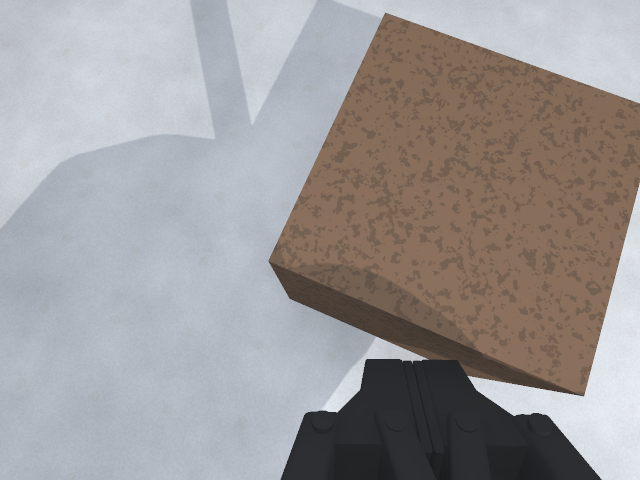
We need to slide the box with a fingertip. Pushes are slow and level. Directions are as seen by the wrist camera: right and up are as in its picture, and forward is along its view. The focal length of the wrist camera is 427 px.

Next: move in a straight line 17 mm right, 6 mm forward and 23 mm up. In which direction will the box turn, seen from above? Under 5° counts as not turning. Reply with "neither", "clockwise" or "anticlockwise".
anticlockwise

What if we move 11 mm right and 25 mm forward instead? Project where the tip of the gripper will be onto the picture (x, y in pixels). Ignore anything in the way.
[428, 355]

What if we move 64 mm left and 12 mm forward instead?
[176, 367]

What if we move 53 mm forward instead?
[379, 335]
